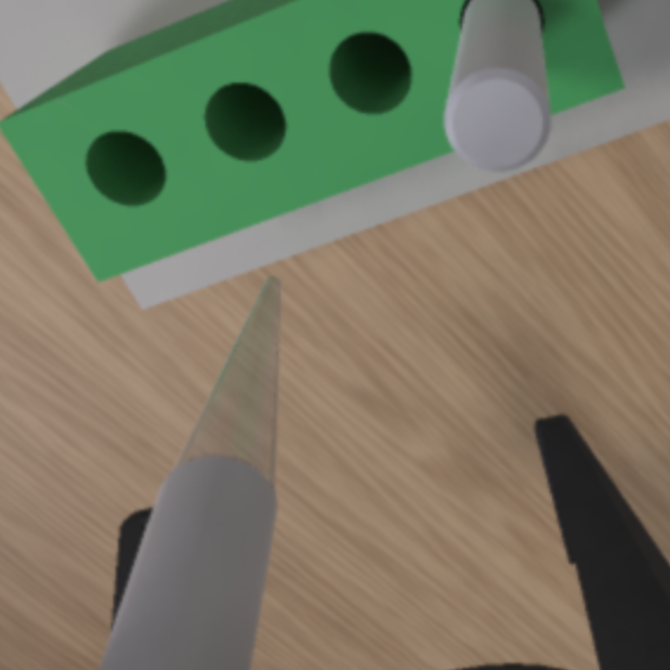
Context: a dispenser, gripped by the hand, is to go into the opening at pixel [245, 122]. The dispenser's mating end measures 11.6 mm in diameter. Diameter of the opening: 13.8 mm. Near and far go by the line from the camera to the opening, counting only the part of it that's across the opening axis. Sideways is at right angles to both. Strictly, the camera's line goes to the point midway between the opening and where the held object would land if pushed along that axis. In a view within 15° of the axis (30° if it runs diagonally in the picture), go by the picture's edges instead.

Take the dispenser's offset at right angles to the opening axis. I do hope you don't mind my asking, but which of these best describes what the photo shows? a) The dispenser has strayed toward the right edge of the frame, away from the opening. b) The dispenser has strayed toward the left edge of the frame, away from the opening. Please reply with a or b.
a

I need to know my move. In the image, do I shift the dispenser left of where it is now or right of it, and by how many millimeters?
Left of it, 16.7 mm

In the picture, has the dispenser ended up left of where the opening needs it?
No

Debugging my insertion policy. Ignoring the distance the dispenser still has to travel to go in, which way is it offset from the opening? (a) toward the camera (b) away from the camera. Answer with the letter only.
b

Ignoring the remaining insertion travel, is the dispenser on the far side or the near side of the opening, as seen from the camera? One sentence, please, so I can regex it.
It is on the far side.

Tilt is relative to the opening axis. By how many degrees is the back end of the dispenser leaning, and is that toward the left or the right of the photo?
5°, toward the right.

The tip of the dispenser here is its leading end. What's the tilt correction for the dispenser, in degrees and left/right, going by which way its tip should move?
5° right

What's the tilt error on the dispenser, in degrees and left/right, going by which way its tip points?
5° left
